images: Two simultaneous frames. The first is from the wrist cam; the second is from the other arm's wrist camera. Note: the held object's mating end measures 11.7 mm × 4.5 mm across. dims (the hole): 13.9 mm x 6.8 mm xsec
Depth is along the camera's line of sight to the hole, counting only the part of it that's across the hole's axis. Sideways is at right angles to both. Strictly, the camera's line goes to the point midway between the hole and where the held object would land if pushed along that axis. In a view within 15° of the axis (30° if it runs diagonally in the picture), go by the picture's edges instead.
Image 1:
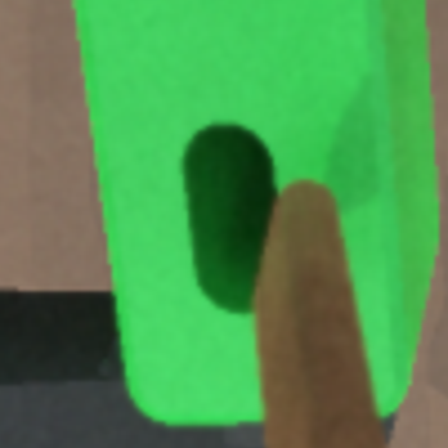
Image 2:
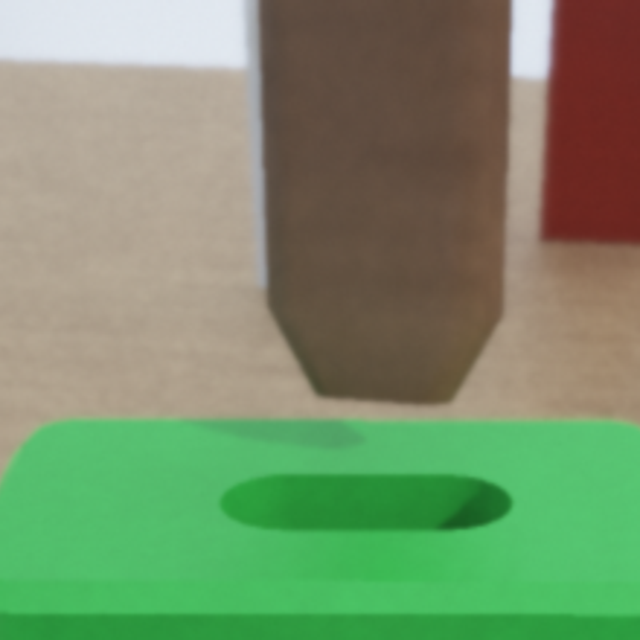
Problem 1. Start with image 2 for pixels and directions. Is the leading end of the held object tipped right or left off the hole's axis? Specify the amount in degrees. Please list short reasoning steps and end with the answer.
Leading end at (383, 397)
10 mm back along its center line: (383, 174)
If it were straight, that would be at (382, 179)
The difference has a component of 1.3 px right
At about 21.97 px/mm, that's 1.3 / 21.97 = 0.1 mm
Its rear end leans asin(0.1 / 10) = 1° that way, so its leading end points left
=> 1° left
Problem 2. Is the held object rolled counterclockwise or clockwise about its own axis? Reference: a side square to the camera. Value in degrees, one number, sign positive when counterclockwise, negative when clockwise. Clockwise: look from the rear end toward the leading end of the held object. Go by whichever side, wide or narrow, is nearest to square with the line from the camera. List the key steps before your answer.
Across its leading end, its midline runs from (317, 392) to (451, 401)
Square to the camera, that would run from (312, 396) to (454, 397)
So it's rolled about 19° clockwise
=> -19
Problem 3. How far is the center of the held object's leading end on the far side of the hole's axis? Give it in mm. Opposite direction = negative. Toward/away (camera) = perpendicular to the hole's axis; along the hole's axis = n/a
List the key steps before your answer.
Image 2: leading end at (383, 397), hole at (366, 501)
Image 1: leading end at (292, 244), hole at (234, 220)
Let g be the gap along the axis, d the offset away from image 2's camera, and s the offset to the right in image 2
s ≈ 0.9 mm
In image 2 it looks 4.9 mm out along the axis: 0.92 g + 0.39 d = 4.9
In image 1 it looks 4.4 mm across the axis (right is positive): 0.86 d + 0.5 s = 4.4
Solving: g = 3.4 mm, d = 4.6 mm
=> +4.6
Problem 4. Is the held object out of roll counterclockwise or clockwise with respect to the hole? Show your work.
Across its leading end, its midline runs from (317, 392) to (451, 401)
Matched to the hole, that would run from (312, 396) to (454, 397)
So it's rolled about 19° clockwise
=> Clockwise
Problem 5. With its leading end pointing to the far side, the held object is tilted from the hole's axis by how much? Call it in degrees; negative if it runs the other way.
-9
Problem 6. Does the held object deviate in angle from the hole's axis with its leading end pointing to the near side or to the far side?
Near side
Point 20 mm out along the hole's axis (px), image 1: (196, 309)
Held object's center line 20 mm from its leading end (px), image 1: (305, 335)
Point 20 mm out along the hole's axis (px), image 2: (360, 36)
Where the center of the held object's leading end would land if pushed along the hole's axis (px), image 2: (384, 464)
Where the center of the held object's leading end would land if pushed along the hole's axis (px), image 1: (297, 230)
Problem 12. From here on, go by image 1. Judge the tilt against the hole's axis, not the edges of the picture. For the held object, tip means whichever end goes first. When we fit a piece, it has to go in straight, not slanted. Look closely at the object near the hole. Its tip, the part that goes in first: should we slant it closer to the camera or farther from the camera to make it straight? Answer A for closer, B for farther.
A
